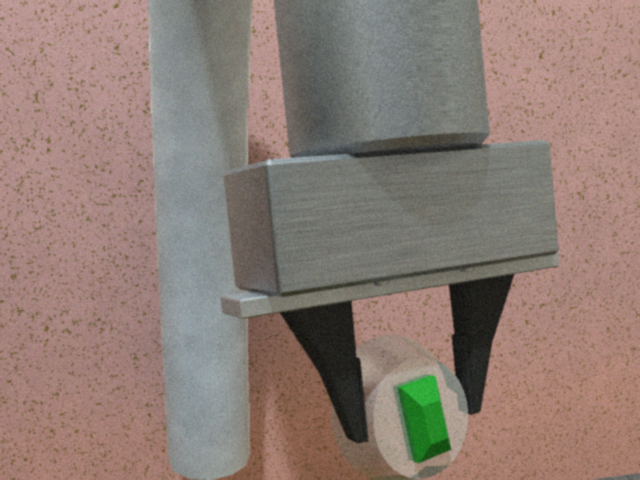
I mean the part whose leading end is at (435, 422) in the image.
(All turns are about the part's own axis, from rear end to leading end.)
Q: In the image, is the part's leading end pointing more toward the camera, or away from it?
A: Toward
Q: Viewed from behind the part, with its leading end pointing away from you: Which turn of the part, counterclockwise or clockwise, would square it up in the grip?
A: Counterclockwise
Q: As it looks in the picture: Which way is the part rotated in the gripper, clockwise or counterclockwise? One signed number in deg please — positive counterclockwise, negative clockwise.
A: 7
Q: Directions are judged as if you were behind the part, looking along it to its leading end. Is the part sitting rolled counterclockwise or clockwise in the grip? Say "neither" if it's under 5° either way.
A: Clockwise
